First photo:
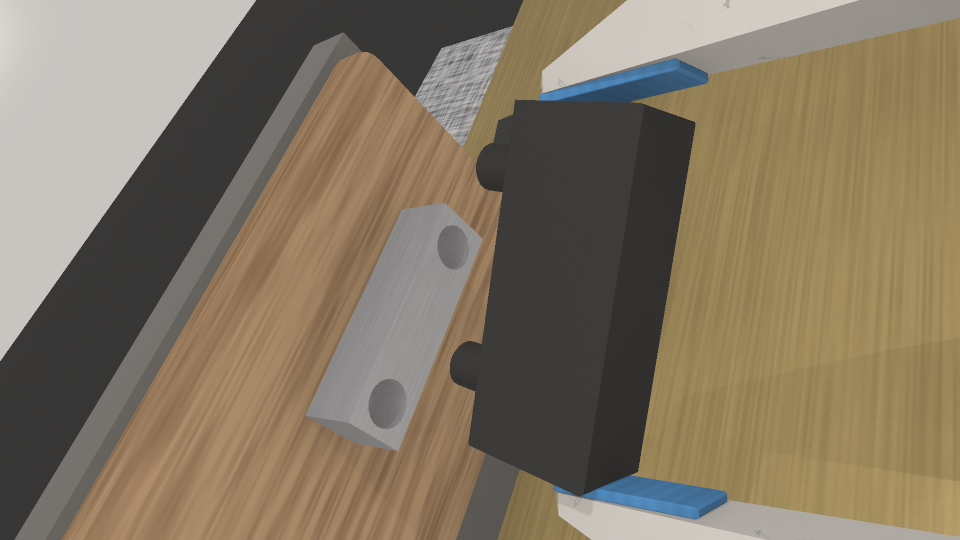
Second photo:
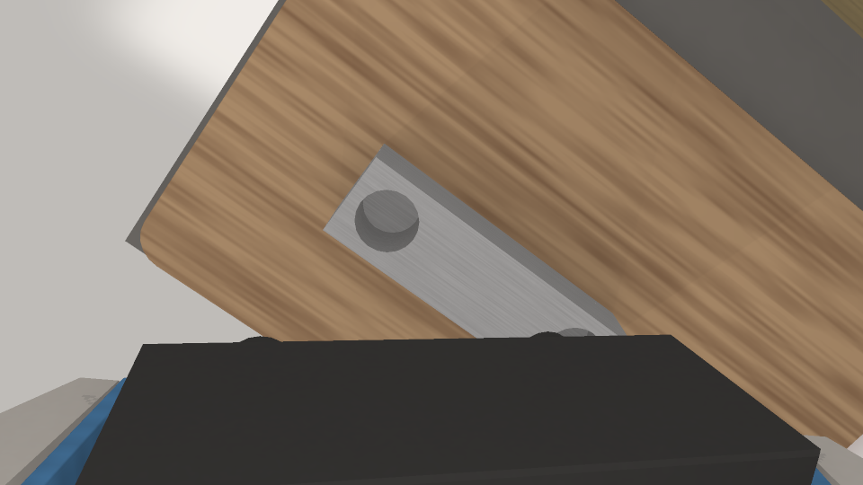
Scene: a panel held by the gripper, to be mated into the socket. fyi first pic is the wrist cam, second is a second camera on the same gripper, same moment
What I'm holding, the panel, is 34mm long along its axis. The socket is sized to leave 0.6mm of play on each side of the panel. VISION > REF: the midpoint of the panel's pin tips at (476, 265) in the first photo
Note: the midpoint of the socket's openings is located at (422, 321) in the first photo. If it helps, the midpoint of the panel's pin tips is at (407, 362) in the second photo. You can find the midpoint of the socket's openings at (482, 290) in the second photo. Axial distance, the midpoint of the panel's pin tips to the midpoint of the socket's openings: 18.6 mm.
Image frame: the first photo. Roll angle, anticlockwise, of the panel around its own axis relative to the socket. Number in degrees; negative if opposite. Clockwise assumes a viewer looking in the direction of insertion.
32
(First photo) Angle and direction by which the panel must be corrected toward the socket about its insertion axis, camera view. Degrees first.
32° clockwise
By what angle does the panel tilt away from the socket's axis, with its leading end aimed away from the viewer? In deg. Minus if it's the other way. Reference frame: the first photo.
-1
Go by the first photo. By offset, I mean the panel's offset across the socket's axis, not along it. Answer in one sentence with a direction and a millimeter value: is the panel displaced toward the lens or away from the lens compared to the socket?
It is displaced 3.4 mm toward the lens.
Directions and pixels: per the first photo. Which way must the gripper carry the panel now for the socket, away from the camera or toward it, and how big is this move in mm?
Away from the camera, 3.4 mm.
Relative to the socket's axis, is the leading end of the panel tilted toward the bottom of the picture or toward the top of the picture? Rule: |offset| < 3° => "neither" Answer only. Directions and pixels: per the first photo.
up
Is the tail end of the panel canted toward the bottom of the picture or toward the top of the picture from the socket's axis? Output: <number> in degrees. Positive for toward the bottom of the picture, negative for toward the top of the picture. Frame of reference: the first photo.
13
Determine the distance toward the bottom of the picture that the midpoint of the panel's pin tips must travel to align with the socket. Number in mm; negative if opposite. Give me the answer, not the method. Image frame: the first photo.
10.3
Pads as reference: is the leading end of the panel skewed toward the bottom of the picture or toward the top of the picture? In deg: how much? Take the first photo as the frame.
up, 13°
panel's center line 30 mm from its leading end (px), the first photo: (617, 299)
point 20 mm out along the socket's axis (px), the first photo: (496, 321)
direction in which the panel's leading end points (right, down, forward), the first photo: [-0.73, -0.18, 0.66]
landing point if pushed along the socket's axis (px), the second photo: (413, 305)
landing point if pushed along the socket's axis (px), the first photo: (408, 270)
